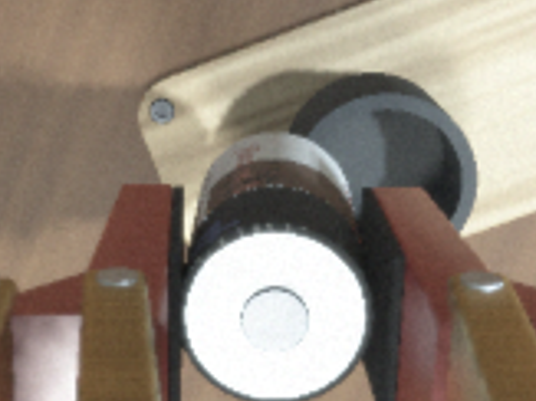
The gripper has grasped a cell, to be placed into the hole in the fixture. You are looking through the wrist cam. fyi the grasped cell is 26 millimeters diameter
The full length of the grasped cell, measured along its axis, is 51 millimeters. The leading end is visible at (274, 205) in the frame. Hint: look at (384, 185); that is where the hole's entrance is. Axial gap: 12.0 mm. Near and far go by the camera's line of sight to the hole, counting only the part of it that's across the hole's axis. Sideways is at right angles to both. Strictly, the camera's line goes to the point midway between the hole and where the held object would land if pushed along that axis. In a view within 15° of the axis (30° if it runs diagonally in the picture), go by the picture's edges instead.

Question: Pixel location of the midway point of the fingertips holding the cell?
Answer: (270, 261)
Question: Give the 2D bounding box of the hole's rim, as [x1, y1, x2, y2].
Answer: [306, 109, 462, 259]
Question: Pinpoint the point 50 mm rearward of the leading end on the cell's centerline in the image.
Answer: (274, 317)
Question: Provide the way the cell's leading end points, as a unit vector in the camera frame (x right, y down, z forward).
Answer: [0.04, -0.31, 0.95]
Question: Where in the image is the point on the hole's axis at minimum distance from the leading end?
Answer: (395, 205)
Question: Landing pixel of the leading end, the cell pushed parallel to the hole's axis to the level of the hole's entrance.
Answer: (270, 186)
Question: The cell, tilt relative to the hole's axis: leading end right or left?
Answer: Right
